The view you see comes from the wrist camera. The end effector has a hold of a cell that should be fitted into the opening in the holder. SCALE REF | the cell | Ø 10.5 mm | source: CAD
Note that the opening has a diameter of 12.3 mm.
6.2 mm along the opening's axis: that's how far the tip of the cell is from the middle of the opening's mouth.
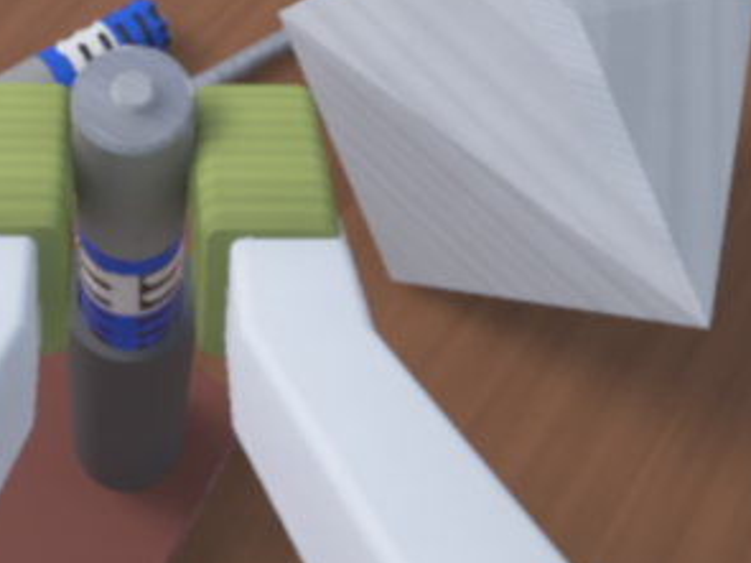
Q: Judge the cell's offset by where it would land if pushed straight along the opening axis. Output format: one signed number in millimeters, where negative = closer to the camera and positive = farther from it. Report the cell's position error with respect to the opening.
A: -3.9

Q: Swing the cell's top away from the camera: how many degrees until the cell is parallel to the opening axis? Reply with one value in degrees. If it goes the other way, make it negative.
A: -1

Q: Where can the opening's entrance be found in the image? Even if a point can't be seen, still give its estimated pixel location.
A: [130, 290]

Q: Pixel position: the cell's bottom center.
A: [129, 304]

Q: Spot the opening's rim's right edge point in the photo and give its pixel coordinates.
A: [184, 292]

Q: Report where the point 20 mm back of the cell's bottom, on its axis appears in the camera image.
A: [131, 222]

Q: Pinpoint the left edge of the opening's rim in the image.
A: [77, 289]

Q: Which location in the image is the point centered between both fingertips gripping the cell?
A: [132, 146]

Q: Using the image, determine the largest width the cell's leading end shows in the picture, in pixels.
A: 93

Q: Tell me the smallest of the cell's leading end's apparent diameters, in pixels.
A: 90

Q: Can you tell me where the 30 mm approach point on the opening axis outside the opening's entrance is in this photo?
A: [133, 172]

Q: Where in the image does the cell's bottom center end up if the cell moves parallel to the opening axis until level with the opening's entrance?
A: [129, 324]
